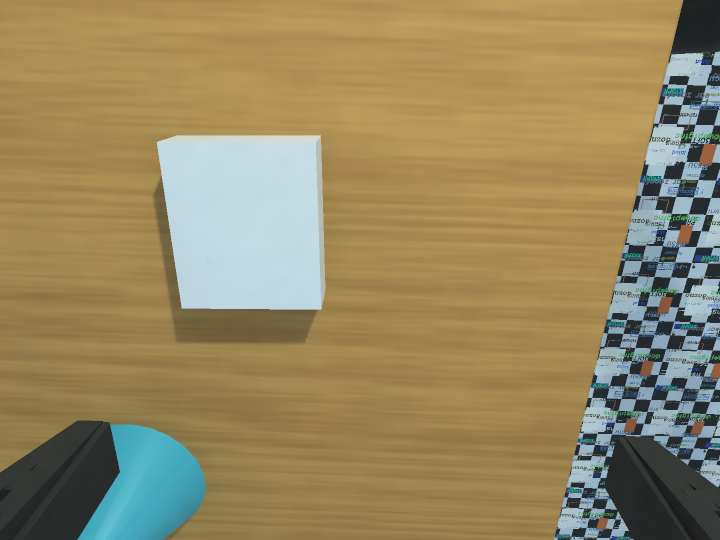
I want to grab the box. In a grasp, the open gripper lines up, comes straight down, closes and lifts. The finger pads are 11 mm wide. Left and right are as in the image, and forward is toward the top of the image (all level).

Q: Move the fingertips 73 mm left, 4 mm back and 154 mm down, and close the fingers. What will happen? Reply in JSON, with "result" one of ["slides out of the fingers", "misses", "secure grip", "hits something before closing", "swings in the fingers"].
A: {"result": "hits something before closing"}

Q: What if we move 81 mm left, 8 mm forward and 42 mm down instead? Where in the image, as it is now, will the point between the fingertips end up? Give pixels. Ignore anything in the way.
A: (33, 300)

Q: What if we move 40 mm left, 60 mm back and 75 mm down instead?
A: (253, 432)

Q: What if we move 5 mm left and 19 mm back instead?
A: (332, 537)

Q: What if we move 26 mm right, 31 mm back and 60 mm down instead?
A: (451, 392)
